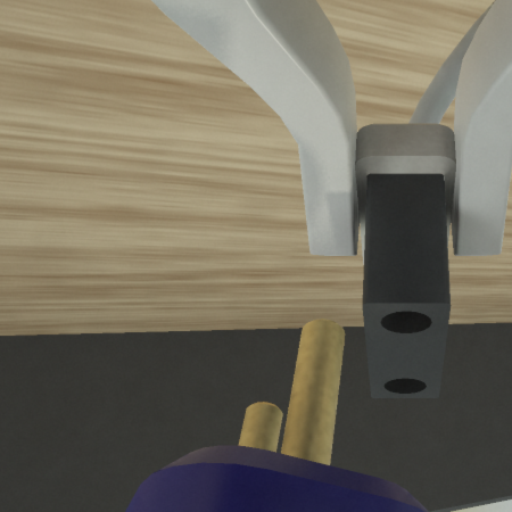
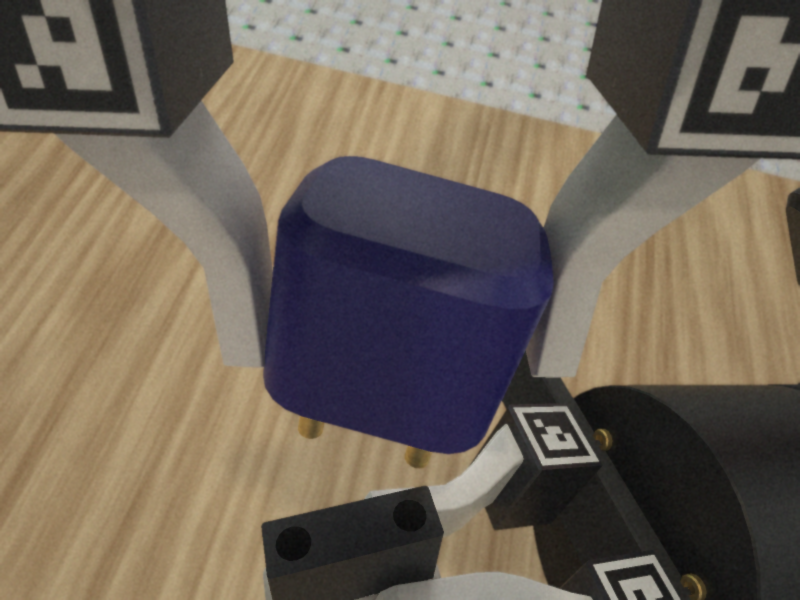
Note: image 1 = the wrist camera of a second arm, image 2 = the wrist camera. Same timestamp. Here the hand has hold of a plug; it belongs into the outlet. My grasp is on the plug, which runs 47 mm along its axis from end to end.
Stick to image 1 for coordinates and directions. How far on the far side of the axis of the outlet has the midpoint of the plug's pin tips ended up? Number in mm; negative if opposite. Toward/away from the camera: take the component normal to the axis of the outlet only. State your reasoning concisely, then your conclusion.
Image 1: tip at (292, 371), outlet at (405, 357)
Image 2: tip at (363, 445), outlet at (353, 528)
Let g be the gap along the axis, d the offset away from image 1's camera, and s the offset to the right in image 1
s ≈ -12.9 mm
In image 1 it looks 1.5 mm out along the axis: 0.92 g + 0.38 d + 0.03 s = 1.5
In image 2 it looks 1.6 mm across the axis (right is positive): -0.99 d + 0.15 s = 1.6
Solving: g = 3.5 mm, d = -3.6 mm
Answer: -3.6

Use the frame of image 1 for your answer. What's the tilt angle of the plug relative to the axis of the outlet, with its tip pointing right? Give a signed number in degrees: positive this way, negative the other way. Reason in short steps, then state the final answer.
Tip at (292, 371)
10 mm back along its center line: (276, 461)
If it were straight, that would be at (282, 467)
The difference has a component of 5.1 px left
At about 10.02 px/mm, that's 5.1 / 10.02 = 0.5 mm
Its back end leans asin(0.5 / 10) = 3° that way, so its tip points right
Answer: 3

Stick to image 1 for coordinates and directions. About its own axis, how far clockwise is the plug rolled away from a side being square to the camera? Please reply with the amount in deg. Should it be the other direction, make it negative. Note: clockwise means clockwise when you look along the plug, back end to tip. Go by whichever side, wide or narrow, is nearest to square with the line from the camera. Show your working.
Across its tip, its midline runs from (274, 366) to (309, 376)
Square to the camera, that would run from (273, 369) to (311, 374)
So it's rolled about 15° clockwise
Answer: 15

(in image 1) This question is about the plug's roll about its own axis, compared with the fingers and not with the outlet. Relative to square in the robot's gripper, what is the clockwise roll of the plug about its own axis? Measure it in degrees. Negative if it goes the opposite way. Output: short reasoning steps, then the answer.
Across its tip, its midline runs from (274, 366) to (309, 376)
Square in the fingers, that would run from (273, 368) to (310, 375)
So it's rolled about 9° clockwise
Answer: 9

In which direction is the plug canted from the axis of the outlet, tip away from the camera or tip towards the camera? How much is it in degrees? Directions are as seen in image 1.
9 degrees away

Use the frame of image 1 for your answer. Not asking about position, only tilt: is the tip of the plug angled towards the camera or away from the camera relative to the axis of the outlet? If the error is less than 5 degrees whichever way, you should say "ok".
away

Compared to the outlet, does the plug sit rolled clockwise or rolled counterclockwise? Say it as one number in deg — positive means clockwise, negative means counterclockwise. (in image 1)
26

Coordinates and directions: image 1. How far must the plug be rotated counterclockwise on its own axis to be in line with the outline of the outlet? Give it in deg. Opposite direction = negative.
26

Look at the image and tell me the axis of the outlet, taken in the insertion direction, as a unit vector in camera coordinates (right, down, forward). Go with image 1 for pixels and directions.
[0.00, -0.79, 0.61]

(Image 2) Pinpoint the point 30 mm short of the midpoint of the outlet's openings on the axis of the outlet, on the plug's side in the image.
(354, 417)

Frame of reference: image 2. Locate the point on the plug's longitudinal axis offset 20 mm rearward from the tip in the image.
(385, 363)

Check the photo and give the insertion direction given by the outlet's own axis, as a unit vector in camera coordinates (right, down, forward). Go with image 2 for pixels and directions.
[-0.06, 0.73, 0.68]

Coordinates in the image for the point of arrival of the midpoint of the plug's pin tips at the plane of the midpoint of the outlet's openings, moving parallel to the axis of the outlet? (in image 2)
(362, 456)

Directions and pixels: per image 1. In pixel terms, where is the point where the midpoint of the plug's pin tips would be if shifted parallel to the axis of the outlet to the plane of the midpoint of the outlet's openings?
(295, 341)
